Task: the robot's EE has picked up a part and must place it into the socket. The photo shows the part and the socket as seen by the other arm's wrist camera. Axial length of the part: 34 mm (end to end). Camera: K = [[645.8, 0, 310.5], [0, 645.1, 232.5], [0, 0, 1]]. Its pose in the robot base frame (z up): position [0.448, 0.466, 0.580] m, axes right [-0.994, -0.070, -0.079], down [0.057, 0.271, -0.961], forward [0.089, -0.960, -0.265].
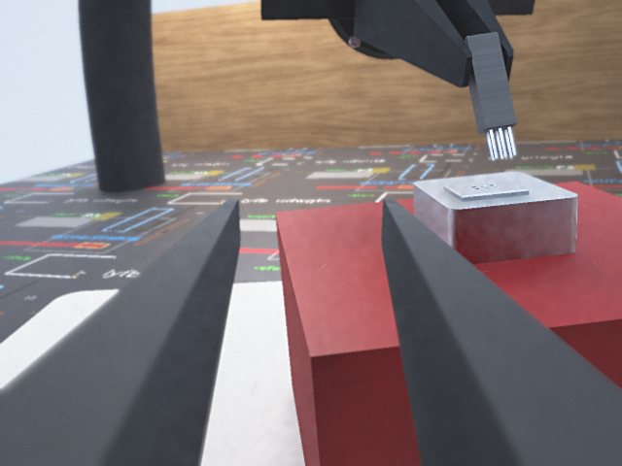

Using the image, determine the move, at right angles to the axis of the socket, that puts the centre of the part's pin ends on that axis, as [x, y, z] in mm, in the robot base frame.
[4.8, -1.3, 0.0]

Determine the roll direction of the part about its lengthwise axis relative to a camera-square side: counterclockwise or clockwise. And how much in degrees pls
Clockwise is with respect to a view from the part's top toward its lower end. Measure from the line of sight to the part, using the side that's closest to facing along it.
counterclockwise, 22 deg

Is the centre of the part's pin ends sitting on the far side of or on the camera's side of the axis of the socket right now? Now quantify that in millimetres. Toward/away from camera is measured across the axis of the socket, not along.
camera's side, 0.4 mm

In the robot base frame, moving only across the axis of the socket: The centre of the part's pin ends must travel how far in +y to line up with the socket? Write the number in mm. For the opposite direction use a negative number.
-1.3

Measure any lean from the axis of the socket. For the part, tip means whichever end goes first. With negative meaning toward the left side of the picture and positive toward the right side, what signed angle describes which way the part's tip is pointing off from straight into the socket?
+11°

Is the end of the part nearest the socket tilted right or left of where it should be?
right

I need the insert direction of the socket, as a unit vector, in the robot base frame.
[0.00, 0.00, -1.00]

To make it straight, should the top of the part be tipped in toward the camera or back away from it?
It should be tipped 19 degrees in toward the camera.

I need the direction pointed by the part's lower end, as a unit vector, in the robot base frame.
[-0.12, 0.34, -0.93]

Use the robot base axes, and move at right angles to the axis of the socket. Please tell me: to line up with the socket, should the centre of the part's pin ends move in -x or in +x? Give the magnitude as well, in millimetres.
+x, 4.8 mm

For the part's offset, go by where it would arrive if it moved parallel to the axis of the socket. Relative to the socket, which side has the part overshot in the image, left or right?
Right

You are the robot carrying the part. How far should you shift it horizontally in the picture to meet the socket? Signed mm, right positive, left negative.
-4.9 mm
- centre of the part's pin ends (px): (503, 157)
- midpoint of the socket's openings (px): (484, 186)
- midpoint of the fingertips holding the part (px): (488, 71)
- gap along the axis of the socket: 7.9 mm
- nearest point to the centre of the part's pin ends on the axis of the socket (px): (484, 158)
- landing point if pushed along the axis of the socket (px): (503, 186)
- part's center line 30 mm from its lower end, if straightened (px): (503, 41)
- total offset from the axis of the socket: 4.9 mm
